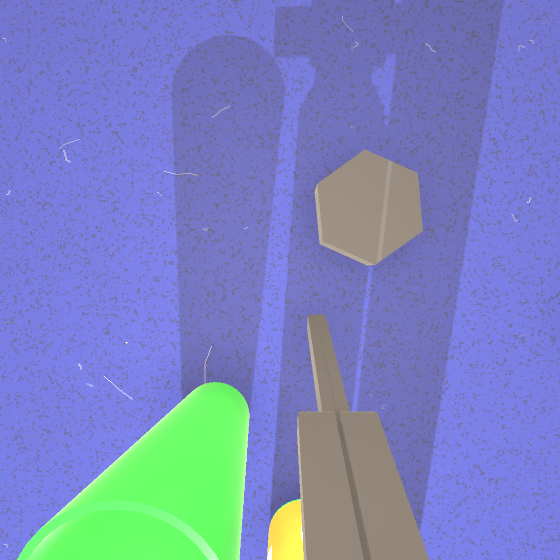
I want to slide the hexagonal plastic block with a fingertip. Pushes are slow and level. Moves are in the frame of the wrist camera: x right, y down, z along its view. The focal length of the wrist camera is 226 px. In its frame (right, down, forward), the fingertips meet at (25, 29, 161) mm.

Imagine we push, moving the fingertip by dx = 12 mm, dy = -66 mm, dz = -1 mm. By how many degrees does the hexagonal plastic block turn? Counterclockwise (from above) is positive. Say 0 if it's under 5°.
-14
